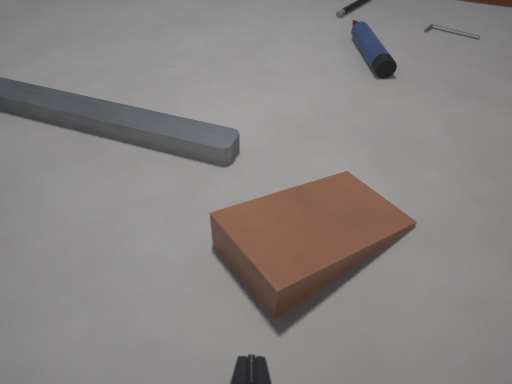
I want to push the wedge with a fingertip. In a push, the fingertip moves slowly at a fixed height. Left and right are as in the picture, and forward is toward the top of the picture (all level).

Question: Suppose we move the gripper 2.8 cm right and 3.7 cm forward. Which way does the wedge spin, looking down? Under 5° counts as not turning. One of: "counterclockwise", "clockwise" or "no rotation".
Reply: no rotation
